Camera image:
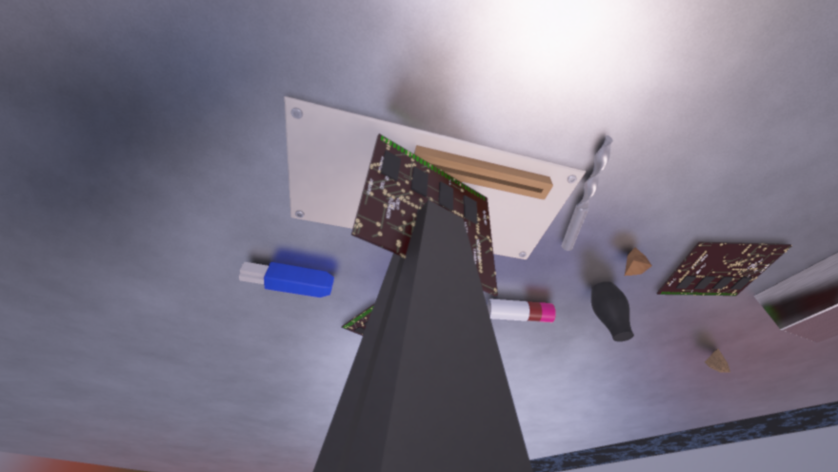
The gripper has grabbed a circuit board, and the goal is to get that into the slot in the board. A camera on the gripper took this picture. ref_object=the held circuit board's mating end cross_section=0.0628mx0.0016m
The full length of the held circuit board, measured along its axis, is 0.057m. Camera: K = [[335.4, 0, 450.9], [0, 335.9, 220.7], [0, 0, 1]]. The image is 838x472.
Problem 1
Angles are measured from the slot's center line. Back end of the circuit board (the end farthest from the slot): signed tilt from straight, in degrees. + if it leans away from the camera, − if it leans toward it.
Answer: 3.6°
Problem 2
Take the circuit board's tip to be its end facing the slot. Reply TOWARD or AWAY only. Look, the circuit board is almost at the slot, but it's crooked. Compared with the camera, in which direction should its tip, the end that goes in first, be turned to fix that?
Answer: AWAY
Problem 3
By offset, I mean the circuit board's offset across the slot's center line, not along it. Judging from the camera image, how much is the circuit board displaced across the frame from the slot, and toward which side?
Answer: 22 mm toward the left
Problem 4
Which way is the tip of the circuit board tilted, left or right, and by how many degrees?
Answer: Right, 1.5 degrees
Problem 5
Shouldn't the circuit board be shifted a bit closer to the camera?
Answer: No
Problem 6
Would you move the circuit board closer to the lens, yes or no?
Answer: No
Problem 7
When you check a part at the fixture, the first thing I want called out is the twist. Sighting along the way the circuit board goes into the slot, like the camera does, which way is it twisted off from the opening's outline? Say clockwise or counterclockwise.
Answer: clockwise
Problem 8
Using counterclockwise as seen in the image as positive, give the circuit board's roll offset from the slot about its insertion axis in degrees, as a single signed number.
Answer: -21.2
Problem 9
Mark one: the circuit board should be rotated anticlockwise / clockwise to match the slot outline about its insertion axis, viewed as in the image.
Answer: anticlockwise
